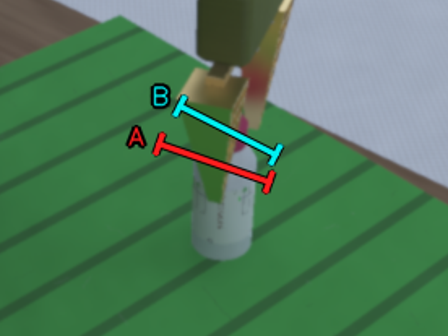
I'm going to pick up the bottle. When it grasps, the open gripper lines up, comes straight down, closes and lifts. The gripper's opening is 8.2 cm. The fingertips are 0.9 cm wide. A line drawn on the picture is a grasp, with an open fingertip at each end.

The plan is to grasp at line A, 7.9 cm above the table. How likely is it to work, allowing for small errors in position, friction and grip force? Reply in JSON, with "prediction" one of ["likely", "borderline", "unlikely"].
{"prediction": "unlikely"}
